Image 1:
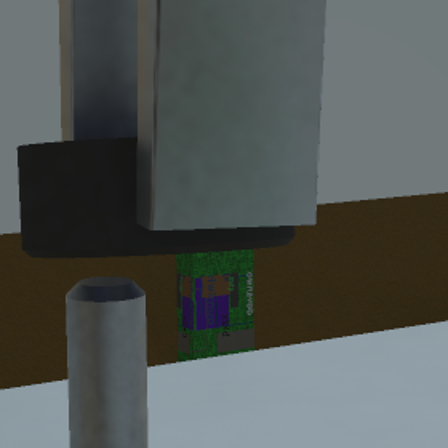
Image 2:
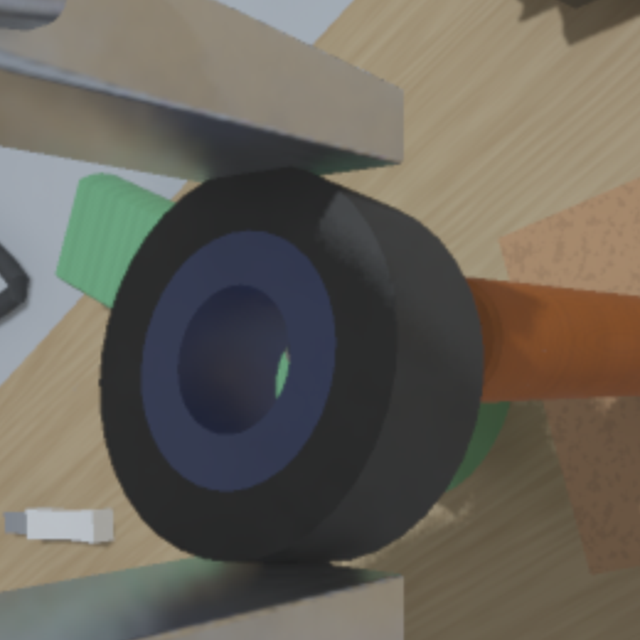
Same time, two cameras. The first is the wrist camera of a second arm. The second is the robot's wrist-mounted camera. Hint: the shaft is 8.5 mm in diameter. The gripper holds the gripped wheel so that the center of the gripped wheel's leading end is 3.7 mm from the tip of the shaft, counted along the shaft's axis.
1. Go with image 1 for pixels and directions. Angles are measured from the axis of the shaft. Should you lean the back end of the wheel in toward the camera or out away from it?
toward
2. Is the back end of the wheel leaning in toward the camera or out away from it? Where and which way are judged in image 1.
away
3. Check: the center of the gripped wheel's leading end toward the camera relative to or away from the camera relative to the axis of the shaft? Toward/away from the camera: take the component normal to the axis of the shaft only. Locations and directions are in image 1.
toward
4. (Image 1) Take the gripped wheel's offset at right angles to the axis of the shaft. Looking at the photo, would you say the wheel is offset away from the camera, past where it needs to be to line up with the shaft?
No
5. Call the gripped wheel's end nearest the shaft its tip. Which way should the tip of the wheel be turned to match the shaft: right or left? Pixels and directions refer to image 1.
Left
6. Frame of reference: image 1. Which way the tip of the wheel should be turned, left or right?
It should be turned to the left.
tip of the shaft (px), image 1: (105, 281)
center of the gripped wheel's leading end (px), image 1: (159, 250)
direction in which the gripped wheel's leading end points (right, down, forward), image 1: [0.04, 1.00, 0.01]
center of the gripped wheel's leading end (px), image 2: (329, 379)
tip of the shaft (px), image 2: (309, 334)
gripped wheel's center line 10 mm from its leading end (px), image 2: (244, 362)
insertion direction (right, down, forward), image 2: [0.68, 0.00, 0.74]
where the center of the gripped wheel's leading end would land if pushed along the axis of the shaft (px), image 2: (357, 379)
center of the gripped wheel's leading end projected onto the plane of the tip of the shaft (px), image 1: (160, 284)
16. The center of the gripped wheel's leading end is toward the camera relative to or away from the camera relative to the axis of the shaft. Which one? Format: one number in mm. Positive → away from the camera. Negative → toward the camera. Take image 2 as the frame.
-5.1
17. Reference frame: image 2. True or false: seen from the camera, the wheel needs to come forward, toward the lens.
False
